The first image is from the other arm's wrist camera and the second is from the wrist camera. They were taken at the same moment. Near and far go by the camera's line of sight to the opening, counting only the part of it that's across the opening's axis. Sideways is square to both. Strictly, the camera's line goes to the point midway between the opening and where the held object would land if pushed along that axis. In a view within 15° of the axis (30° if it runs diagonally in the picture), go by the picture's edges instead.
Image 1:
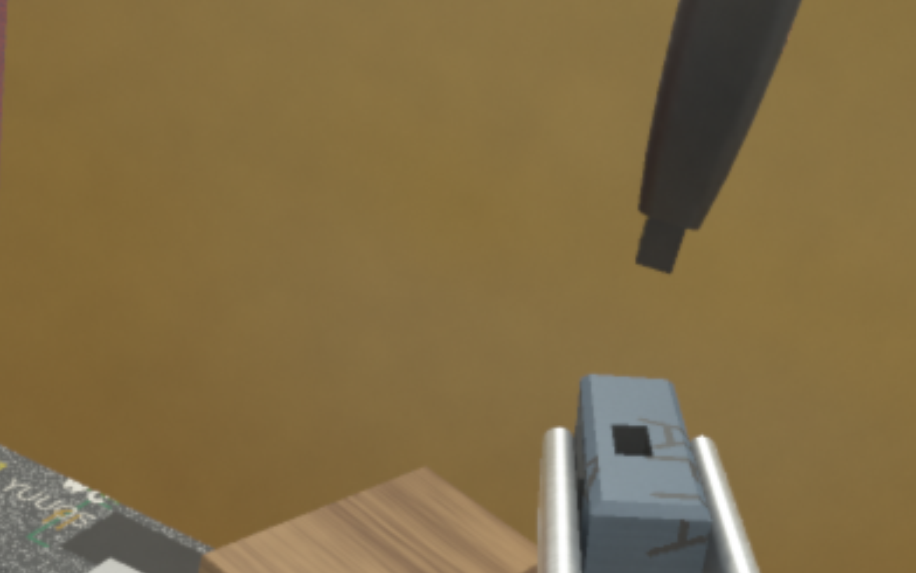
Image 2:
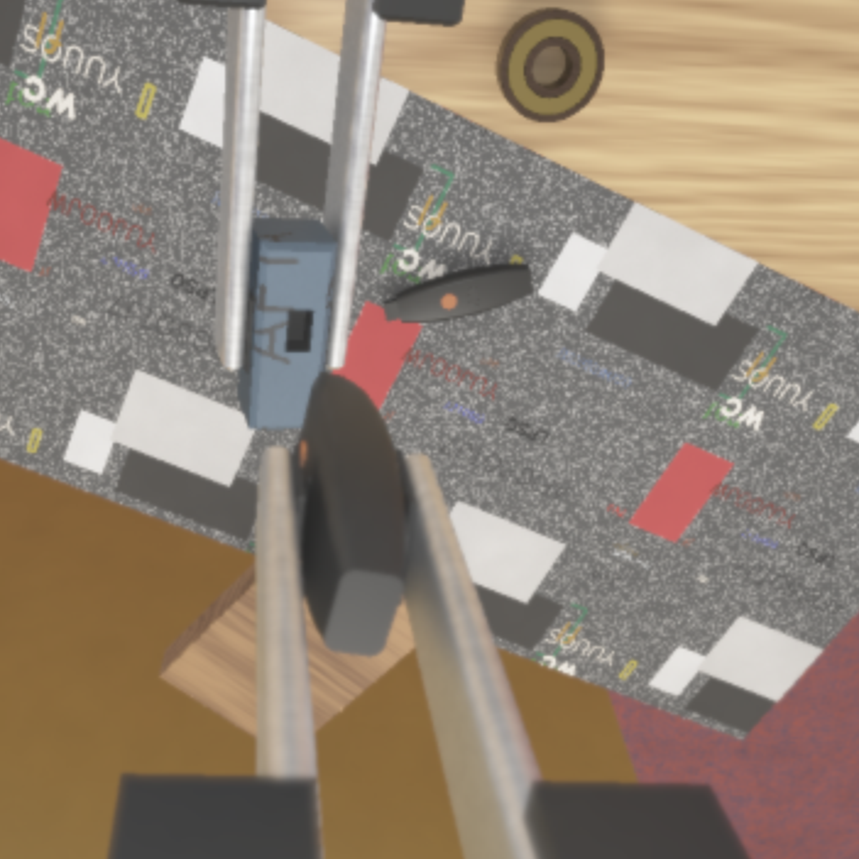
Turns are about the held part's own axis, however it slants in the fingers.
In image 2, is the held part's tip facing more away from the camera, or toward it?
away
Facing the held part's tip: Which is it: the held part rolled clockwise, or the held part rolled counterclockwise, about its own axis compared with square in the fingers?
counterclockwise
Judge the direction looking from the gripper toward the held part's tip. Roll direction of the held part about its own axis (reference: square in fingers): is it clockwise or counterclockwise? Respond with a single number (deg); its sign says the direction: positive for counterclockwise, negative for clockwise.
-8
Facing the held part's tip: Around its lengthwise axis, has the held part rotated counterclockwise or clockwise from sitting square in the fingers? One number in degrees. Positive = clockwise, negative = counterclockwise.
-8
